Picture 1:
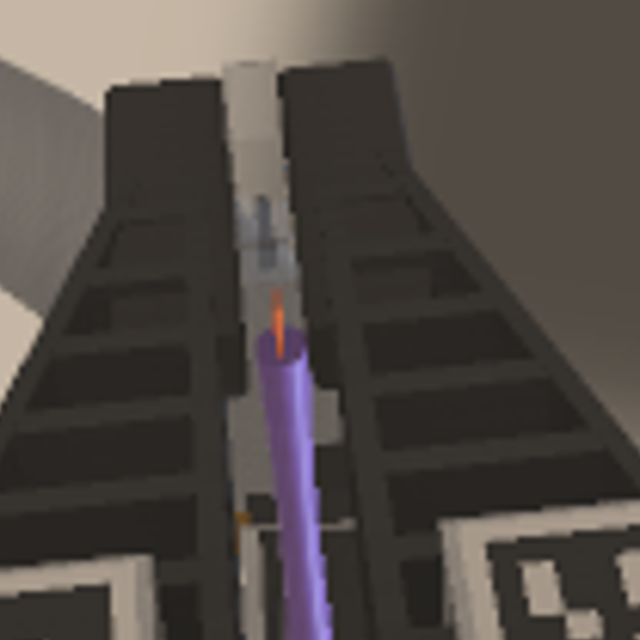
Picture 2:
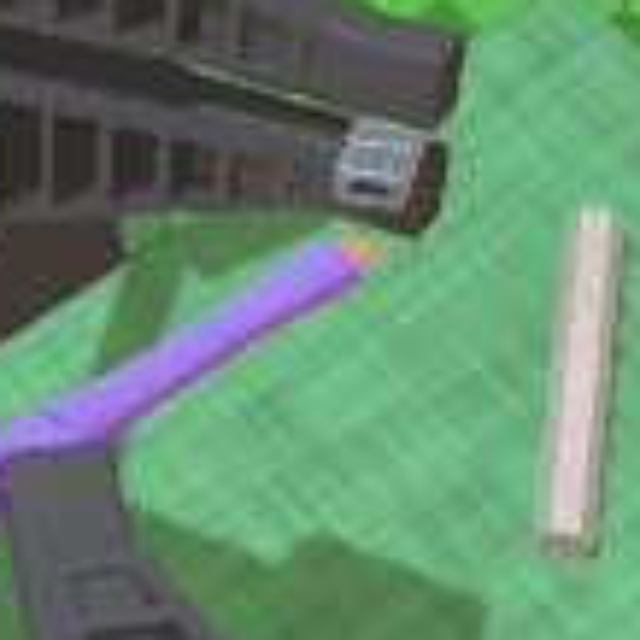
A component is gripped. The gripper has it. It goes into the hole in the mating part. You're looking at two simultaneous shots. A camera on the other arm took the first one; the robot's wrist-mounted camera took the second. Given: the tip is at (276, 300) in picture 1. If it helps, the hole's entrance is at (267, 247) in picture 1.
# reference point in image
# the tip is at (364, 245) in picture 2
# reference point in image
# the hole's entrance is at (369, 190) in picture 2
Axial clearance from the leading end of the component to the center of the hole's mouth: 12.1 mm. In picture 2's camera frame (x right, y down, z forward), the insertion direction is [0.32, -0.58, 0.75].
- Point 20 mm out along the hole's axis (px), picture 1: (279, 356)
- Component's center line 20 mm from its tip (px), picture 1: (293, 469)
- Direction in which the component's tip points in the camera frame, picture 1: [-0.07, -0.91, -0.40]
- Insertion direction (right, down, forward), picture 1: [-0.04, -0.63, -0.77]
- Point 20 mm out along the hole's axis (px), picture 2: (334, 282)
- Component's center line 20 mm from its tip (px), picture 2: (246, 318)
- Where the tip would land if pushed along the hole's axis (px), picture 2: (384, 190)
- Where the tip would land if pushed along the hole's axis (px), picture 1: (269, 232)

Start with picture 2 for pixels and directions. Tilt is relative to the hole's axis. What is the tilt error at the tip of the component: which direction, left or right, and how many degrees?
Right, 26.7°

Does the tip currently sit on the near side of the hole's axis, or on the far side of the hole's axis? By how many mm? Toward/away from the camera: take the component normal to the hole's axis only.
Near side, 0.6 mm

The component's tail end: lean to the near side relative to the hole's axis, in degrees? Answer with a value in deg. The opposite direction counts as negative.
-6.0

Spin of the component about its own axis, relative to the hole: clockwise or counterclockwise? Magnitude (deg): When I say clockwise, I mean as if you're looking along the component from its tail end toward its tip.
Hard to tell from this view: probably between 4.0° clockwise and 34.0° counterclockwise. I'd look again from closer, or from another side.
